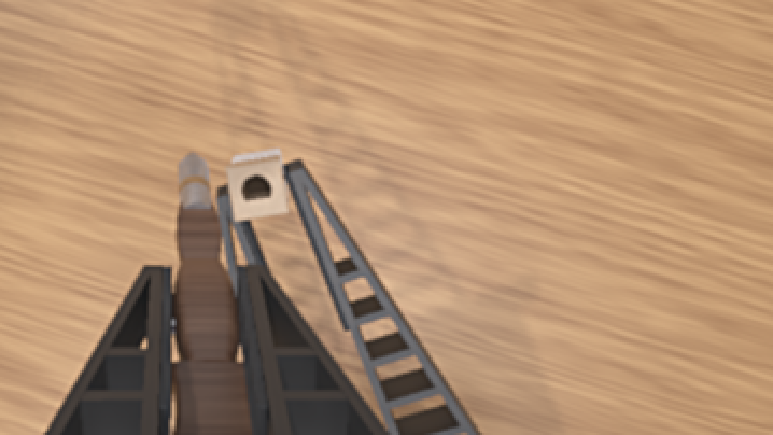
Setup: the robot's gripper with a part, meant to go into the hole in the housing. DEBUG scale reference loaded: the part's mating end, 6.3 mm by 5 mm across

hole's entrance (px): (256,190)
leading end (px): (191,156)
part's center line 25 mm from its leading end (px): (198,238)
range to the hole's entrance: 20.4 cm
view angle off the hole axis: 6°

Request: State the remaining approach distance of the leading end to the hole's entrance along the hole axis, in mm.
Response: Unclear from nearly end-on: roughly 0 to 19 mm. A side view would help.
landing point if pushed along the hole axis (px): (194,155)

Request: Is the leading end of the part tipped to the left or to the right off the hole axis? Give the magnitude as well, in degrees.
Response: 7° left

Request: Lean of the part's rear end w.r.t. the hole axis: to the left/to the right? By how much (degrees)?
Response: 7° right

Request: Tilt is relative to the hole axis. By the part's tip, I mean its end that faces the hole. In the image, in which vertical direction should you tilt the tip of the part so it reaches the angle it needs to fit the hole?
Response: Down

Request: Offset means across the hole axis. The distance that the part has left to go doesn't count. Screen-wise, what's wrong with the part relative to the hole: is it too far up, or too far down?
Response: It's too far up on the screen.

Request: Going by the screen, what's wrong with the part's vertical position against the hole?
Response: It's high

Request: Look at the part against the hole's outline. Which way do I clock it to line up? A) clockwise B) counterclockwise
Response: B

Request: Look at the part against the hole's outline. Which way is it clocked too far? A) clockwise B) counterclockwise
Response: A
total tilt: 35°
